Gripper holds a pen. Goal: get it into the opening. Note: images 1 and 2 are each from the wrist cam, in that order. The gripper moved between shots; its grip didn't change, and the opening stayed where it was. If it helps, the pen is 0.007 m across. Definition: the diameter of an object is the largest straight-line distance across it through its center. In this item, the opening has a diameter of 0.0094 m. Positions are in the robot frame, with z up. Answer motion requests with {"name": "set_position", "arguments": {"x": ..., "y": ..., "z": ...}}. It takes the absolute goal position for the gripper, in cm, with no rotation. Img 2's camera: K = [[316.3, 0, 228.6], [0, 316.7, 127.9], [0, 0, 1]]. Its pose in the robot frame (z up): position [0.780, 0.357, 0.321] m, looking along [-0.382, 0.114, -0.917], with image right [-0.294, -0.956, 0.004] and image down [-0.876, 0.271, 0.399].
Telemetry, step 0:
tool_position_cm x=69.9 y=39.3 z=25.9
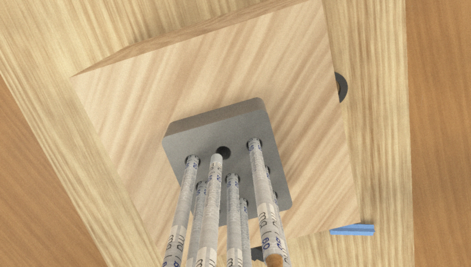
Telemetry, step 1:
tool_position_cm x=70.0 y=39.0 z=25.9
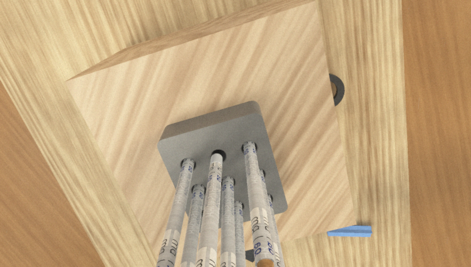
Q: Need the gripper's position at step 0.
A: x=69.9 y=39.3 z=25.9
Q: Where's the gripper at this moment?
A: x=70.0 y=39.0 z=25.9
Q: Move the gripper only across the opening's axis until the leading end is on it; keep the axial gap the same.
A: {"name": "set_position", "arguments": {"x": 70.0, "y": 38.9, "z": 25.9}}
